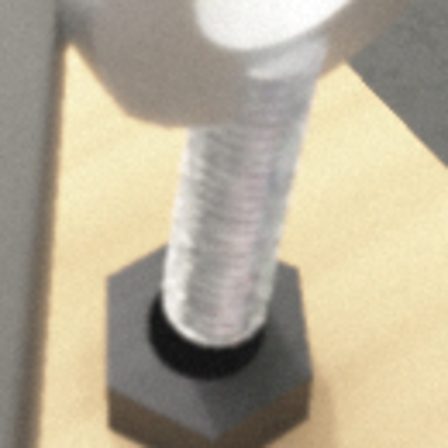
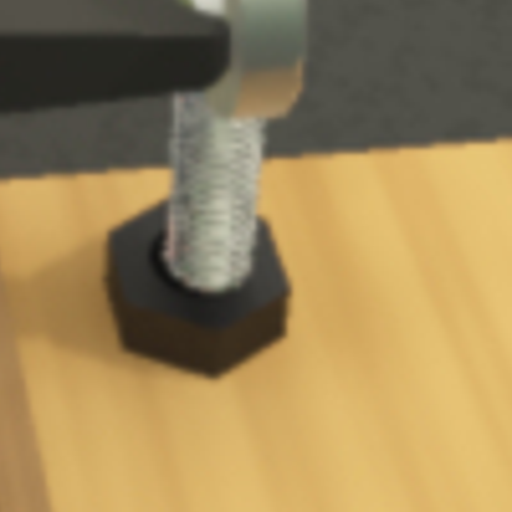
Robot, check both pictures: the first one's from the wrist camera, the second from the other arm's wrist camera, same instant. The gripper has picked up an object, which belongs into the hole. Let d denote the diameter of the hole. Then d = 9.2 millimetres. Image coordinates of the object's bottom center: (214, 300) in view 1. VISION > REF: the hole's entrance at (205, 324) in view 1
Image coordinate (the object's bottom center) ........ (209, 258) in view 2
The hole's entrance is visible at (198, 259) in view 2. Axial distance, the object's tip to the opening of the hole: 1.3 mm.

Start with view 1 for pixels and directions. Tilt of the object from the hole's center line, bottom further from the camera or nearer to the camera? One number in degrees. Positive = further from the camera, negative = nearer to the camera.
0

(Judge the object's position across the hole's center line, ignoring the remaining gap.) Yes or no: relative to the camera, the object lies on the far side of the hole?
Yes

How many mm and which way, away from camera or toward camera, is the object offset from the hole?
1.3 mm away from the camera.

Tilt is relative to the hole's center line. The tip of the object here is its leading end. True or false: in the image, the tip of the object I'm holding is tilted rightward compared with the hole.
False
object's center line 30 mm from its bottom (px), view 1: (263, 33)
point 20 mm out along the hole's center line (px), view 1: (207, 160)
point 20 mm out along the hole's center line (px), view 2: (214, 98)
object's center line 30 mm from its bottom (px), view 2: (224, 29)
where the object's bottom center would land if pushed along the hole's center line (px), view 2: (208, 268)
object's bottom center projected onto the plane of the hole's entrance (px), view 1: (214, 309)

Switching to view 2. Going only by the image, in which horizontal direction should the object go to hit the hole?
Leftward
